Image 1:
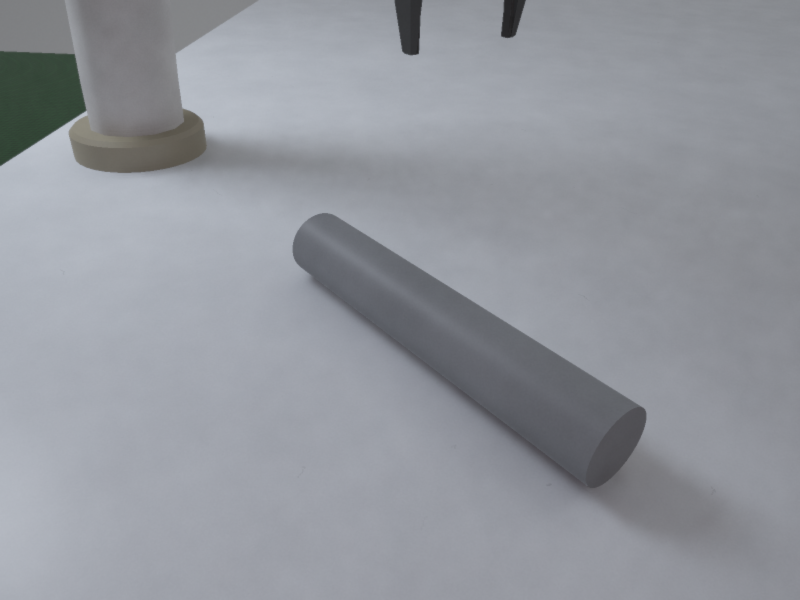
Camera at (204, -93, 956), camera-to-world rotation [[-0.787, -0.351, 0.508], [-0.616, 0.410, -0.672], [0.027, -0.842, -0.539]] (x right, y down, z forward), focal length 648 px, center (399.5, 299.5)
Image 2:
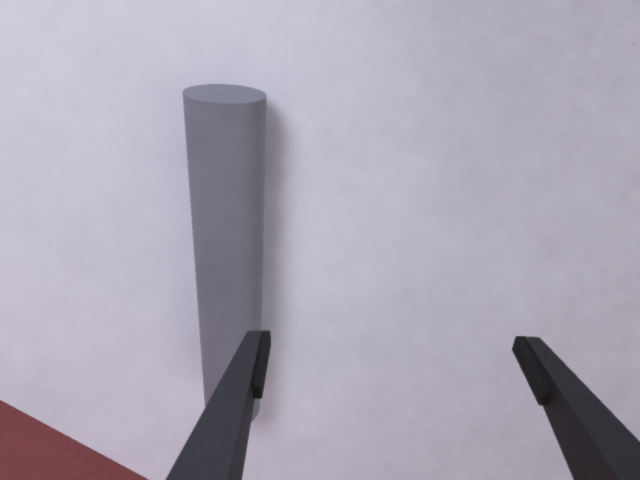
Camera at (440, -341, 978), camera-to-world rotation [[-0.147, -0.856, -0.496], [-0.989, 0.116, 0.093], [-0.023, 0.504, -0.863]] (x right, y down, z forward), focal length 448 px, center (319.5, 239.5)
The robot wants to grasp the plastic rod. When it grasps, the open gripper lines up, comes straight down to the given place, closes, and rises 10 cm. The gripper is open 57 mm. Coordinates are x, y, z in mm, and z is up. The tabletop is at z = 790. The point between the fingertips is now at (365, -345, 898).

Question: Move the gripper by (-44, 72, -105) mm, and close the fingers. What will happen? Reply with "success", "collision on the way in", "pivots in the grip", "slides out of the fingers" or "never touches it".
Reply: success
